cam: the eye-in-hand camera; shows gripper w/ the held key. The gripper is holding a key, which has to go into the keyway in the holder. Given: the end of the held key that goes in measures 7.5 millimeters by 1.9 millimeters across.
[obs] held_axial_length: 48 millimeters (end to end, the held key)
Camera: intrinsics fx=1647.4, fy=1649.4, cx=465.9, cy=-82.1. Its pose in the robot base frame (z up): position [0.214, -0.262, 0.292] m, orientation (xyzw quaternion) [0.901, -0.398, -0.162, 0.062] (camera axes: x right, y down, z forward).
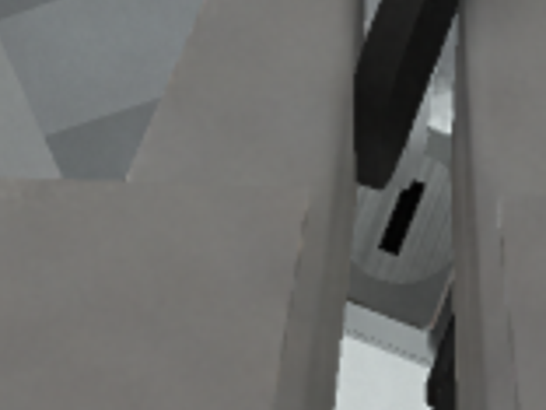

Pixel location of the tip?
x=410, y=160
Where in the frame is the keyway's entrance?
x=402, y=216
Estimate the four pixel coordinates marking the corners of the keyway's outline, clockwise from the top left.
x=406, y=176, x=426, y=184, x=398, y=256, x=377, y=248
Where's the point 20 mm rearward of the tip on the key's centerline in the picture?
x=414, y=90
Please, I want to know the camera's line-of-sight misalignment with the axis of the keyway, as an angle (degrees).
12°
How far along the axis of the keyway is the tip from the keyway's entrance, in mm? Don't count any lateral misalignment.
Unclear when looking along the axis: roughly 3 to 21 mm. A look from the side would settle it.
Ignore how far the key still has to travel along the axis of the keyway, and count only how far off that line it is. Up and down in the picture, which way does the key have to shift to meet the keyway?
Down
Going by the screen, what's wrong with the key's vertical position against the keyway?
It's high
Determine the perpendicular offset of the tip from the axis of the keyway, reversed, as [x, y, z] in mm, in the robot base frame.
[-2.6, -1.4, 2.3]
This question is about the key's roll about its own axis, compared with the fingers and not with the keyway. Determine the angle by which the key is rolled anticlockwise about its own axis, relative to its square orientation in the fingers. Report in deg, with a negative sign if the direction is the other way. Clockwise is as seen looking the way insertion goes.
-18
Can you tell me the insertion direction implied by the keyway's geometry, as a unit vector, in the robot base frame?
[-0.57, -0.24, -0.78]
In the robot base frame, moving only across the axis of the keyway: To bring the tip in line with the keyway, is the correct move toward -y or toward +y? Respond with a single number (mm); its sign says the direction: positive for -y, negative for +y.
1.4
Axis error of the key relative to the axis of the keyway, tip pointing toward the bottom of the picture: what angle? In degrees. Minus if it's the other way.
4
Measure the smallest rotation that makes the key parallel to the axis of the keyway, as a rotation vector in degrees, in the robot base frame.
[1, -5, 1]
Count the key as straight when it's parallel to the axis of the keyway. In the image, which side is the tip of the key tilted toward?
Left
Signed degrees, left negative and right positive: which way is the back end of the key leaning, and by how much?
+3°
